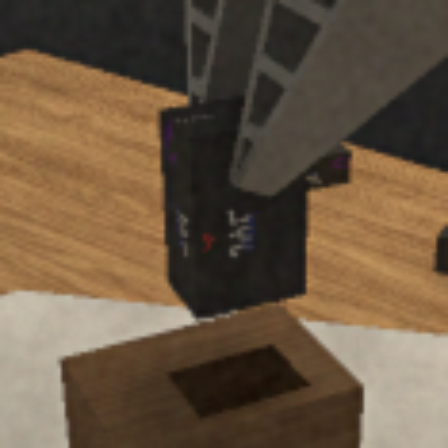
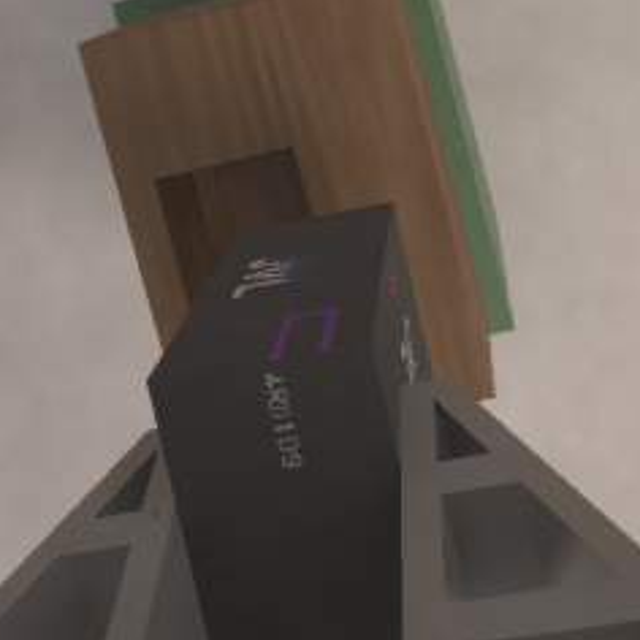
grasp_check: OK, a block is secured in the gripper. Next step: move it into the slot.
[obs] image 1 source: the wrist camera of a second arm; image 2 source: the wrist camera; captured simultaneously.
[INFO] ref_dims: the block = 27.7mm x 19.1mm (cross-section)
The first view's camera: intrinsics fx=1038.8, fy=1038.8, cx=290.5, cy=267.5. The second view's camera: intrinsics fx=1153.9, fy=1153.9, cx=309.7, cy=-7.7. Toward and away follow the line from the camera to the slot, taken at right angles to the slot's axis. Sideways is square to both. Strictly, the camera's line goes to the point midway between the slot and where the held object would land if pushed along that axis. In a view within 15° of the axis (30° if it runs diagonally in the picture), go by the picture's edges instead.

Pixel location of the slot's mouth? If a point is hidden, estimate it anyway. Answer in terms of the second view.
[249, 263]
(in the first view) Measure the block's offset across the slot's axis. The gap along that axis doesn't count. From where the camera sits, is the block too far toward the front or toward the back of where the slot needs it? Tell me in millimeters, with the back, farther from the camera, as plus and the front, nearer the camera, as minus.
+14.1 mm
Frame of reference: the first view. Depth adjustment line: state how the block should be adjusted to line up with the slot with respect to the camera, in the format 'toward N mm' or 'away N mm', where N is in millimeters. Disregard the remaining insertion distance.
toward 14.1 mm
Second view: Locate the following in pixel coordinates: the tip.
[341, 327]
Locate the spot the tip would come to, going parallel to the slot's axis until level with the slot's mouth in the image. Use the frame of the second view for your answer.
[352, 282]
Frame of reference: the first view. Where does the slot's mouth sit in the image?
[238, 379]
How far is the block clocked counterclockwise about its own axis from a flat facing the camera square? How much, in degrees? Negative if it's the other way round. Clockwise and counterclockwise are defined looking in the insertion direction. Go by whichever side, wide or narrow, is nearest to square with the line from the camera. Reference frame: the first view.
23
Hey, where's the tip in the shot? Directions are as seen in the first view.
[236, 289]
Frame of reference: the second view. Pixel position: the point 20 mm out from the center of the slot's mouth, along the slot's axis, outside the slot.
[221, 316]
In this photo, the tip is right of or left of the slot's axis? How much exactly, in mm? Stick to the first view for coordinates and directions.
left, 0.4 mm
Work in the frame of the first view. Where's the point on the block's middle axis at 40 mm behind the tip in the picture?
[233, 132]
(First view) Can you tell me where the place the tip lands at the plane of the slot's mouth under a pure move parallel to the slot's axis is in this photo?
[236, 346]
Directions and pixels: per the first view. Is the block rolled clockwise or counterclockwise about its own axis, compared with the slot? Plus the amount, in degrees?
clockwise, 2°
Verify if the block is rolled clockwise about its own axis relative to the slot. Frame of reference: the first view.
yes
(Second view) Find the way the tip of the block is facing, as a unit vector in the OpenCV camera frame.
[0.11, -0.07, 0.99]
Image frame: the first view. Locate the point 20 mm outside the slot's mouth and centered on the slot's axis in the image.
[238, 306]
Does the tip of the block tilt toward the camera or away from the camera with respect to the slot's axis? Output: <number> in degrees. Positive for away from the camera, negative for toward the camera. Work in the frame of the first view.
0
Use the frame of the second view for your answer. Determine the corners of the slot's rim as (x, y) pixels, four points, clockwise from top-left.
[153, 179], [292, 146], [346, 347], [208, 377]
